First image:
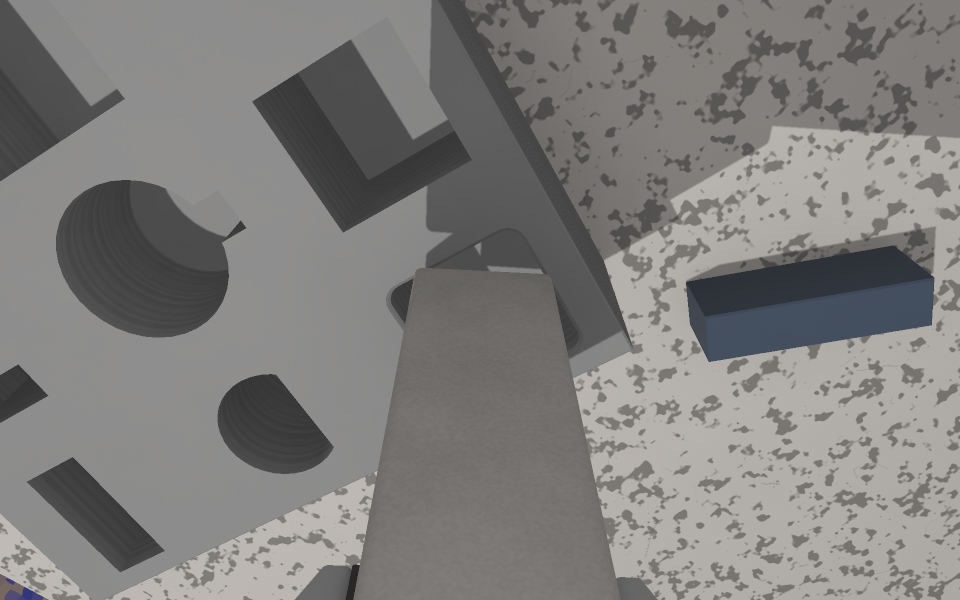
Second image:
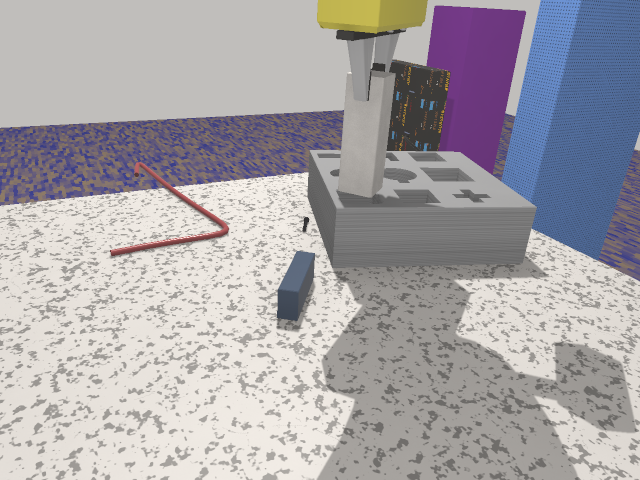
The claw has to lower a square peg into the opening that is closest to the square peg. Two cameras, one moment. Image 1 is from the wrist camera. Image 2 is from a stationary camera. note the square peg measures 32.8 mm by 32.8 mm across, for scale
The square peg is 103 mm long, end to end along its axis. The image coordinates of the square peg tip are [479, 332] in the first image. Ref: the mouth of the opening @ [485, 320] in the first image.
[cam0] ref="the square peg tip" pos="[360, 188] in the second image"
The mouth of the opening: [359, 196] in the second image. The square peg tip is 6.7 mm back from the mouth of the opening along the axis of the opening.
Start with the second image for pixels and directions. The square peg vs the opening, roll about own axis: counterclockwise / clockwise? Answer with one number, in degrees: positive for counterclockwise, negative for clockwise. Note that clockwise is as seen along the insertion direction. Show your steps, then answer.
Across its tip, its midline runs from [344, 185] to [377, 192]
Matched to the opening, that would run from [343, 188] to [377, 188]
So it's rolled about 33° clockwise
=> -33
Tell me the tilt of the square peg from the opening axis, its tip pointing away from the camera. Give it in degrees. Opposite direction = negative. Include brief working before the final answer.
If it were straight, the square peg would be seen about 71° from end-on
It's seen about 70° from end-on
Its rear end leans 71 - 70 = 1° toward the camera, so its tip points away from the camera
=> 1
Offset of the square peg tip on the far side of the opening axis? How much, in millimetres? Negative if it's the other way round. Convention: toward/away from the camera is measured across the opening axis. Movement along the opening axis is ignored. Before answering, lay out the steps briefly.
The second image: tip at [360, 188], opening at [359, 196]
The first image: tip at [479, 332], opening at [485, 320]
Let g be the gap along the axis, d the offset away from the second image's camera, and s the offset to the right in the second image
s ≈ 0.6 mm
In the second image it looks 6.7 mm out along the axis: 0.94 g + 0.34 d = 6.7
In the first image it looks -1.3 mm across the axis (right is positive): -0.96 d - 0.28 s = -1.3
Solving: g = 6.7 mm, d = 1.2 mm
=> 1.2
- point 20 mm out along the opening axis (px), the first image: [484, 360]
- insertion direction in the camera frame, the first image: [0.01, -0.43, 0.90]
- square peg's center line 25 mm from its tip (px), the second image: [362, 162]
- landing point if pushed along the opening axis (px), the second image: [359, 195]
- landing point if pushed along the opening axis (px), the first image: [480, 319]
